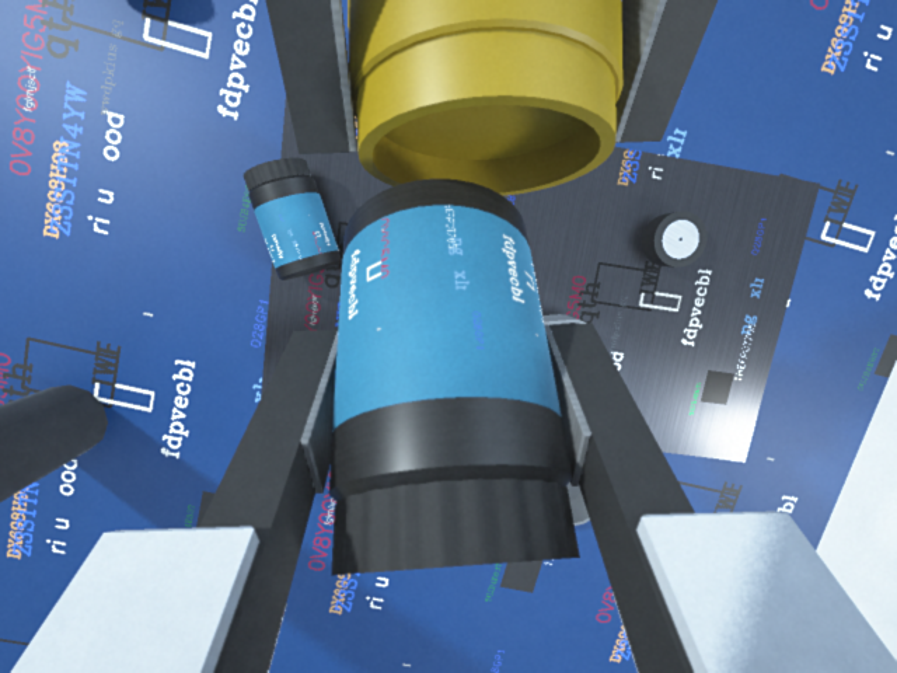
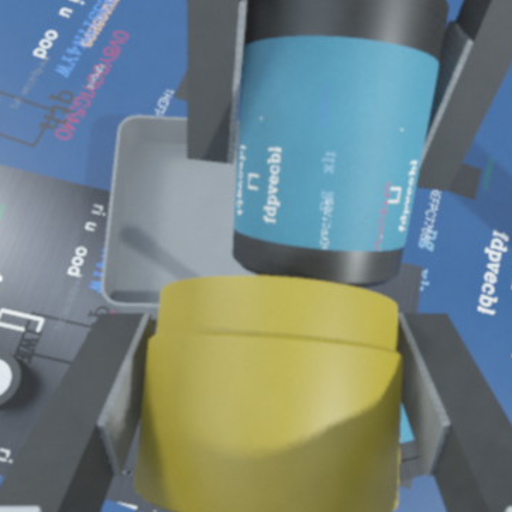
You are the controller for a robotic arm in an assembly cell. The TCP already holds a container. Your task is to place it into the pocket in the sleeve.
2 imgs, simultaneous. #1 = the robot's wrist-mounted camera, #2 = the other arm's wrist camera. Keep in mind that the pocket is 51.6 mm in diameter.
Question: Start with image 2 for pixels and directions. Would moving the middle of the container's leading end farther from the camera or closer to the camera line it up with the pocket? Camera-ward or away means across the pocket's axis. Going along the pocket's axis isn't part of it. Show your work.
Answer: Image 2: leading end at (314, 266), pocket at (278, 304)
Image 1: leading end at (435, 242), pocket at (484, 160)
Let g be the gap along the axis, d the offset away from image 2's camera, and s the offset to the right in image 2
s ≈ 8.9 mm
In image 2 it looks 11.9 mm out along the axis: 0.98 g - 0.18 d + 0.01 s = 11.9
In image 1 it looks 20.1 mm out along the axis: 0.94 g + 0.34 d - 0.09 s = 20.1
Solving: g = 15.5 mm, d = 18.7 mm
=> closer
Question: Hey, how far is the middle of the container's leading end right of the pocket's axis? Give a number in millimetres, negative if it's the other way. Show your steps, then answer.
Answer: Leading end at (314, 266), pocket at (278, 304)
Gap along the axis ≈ 15.6 mm
Pushed straight in, it lands at (310, 318)
Its miss has a component of 32.9 px right
Scale that way ≈ 3.68 px/mm
Offset = 32.9 / 3.68 = 8.9 mm
=> +8.9
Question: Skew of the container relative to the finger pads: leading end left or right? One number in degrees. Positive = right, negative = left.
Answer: +2
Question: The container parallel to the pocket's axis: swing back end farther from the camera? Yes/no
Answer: yes
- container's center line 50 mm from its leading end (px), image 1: (447, 421)
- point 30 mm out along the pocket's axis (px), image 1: (486, 289)
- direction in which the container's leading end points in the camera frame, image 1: [-0.06, -0.89, 0.46]
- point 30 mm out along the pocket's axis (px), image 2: (286, 191)
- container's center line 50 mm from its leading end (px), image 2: (336, 75)
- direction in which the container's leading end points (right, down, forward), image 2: [-0.08, 0.93, 0.36]
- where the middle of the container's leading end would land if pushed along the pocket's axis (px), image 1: (434, 185)
